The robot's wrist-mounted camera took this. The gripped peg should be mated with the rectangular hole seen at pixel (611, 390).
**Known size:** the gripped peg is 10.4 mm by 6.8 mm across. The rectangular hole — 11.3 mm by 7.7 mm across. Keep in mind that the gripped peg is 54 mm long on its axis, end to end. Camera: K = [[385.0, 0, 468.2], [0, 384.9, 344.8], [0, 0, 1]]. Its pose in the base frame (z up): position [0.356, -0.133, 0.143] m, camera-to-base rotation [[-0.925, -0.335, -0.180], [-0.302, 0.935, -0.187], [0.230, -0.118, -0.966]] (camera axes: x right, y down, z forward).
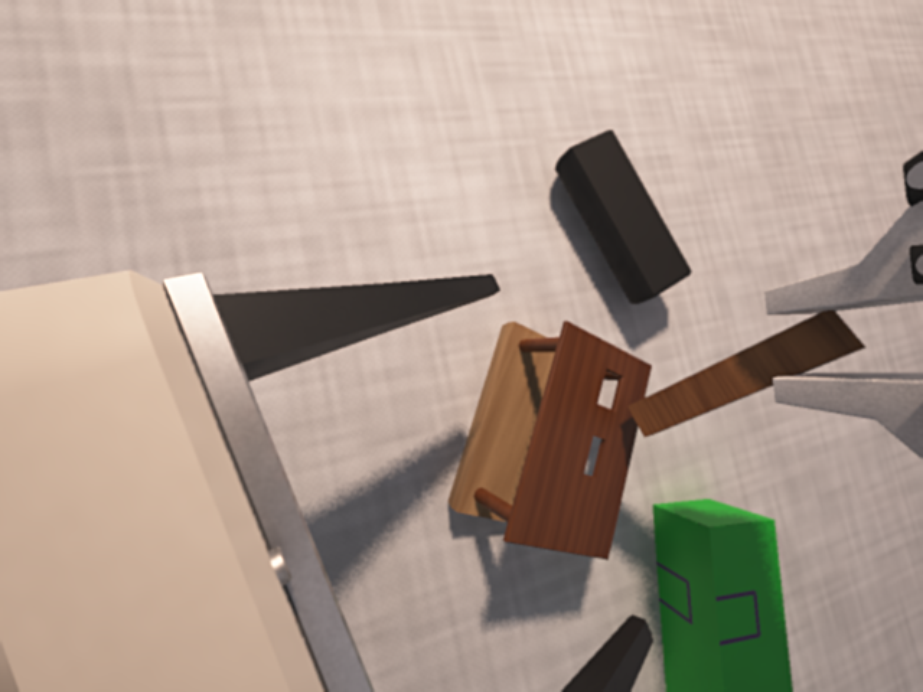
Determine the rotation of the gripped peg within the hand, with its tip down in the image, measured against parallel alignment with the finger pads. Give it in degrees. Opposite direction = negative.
27
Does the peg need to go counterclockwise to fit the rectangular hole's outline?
No
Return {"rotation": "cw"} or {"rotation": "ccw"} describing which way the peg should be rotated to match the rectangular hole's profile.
{"rotation": "cw"}
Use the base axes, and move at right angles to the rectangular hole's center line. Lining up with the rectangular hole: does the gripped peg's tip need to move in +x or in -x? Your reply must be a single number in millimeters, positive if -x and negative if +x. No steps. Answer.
-8.3
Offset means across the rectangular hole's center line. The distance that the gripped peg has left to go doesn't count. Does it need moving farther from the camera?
No.
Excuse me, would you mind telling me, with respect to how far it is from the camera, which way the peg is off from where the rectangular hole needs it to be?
Too far from the camera
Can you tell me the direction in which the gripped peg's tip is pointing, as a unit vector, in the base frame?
[0.25, 0.53, -0.81]
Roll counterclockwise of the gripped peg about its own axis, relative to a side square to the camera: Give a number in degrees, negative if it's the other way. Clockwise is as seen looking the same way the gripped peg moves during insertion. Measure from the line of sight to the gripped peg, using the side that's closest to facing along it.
-5
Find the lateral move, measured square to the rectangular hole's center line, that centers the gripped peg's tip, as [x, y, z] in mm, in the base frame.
[8.3, -6.7, 2.2]
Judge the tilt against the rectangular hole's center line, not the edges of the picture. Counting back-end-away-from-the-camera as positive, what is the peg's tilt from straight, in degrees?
9 degrees
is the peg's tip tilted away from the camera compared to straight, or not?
no
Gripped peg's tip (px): (640, 420)
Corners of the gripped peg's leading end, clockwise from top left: (627, 406), (637, 404), (653, 434), (644, 437)
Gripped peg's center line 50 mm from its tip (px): (825, 337)
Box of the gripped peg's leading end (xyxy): [627, 404, 653, 437]
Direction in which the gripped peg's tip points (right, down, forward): [-0.58, 0.51, 0.63]
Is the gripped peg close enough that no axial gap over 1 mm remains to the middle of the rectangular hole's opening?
No
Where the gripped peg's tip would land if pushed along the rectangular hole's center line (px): (623, 417)
